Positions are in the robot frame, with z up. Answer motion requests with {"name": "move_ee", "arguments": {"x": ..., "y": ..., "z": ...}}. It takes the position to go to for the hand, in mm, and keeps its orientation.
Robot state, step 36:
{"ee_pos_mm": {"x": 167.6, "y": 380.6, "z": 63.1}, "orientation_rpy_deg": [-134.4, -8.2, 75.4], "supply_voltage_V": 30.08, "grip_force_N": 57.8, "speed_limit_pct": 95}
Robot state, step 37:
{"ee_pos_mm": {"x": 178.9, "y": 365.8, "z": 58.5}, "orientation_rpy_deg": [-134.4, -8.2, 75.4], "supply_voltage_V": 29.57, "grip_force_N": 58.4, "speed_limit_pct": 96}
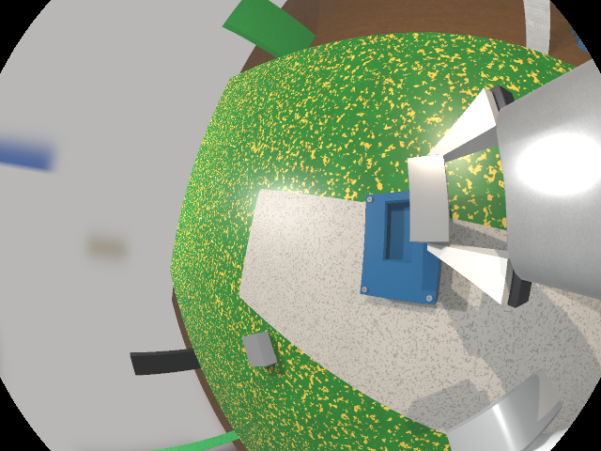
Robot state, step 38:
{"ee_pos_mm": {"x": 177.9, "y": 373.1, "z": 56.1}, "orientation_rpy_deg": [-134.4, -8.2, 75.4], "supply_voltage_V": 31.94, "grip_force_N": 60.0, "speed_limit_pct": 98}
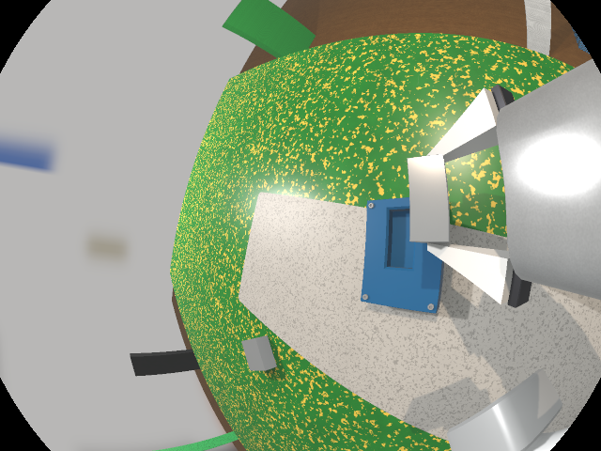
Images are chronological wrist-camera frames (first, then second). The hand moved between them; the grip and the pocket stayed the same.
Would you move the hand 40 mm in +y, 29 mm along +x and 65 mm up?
{"name": "move_ee", "arguments": {"x": 206.9, "y": 413.1, "z": 121.1}}
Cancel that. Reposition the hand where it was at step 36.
{"name": "move_ee", "arguments": {"x": 167.6, "y": 380.6, "z": 63.1}}
